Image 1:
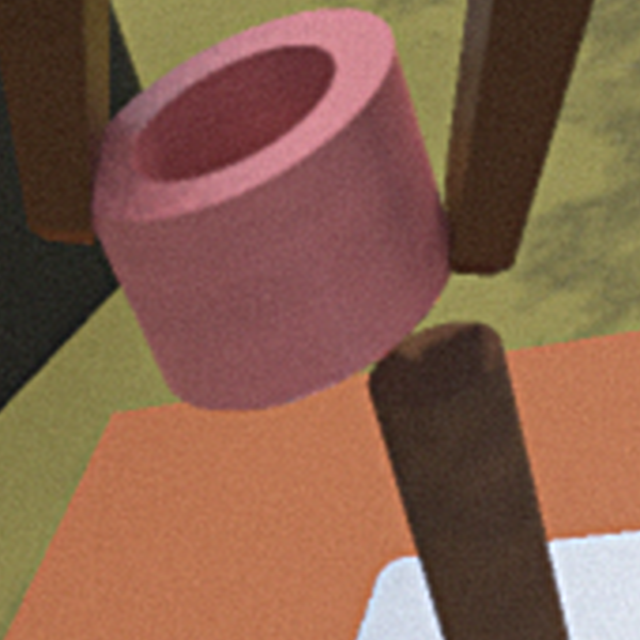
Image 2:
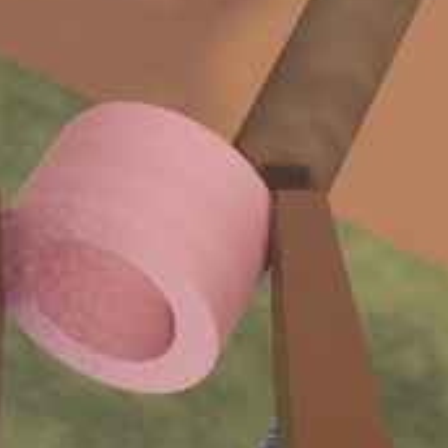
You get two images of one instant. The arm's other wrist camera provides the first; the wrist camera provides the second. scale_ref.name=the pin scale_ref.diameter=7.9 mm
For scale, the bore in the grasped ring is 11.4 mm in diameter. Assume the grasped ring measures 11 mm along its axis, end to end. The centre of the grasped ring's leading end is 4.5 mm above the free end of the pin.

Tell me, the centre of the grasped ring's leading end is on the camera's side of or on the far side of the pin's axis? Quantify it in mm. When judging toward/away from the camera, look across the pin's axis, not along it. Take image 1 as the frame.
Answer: 1.9 mm to the far side
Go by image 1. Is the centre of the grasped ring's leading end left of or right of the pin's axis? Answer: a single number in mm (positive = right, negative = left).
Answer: -5.9
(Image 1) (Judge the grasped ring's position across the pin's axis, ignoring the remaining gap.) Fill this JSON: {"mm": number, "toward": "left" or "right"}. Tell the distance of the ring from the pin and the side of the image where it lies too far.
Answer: {"mm": 5.9, "toward": "left"}
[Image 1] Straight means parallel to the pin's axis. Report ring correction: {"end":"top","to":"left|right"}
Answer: {"end":"top","to":"right"}
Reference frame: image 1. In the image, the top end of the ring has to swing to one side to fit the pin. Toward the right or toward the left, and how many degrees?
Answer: Toward the right, 3.0°
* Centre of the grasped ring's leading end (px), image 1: [306, 312]
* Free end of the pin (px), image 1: [434, 364]
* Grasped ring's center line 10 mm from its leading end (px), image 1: [238, 130]
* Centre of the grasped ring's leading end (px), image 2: [168, 194]
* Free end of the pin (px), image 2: [271, 184]
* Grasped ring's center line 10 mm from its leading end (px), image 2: [105, 292]
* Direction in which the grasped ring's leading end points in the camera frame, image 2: [0.44, -0.62, 0.65]
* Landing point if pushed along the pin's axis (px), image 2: [191, 152]
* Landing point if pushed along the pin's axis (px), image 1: [330, 386]
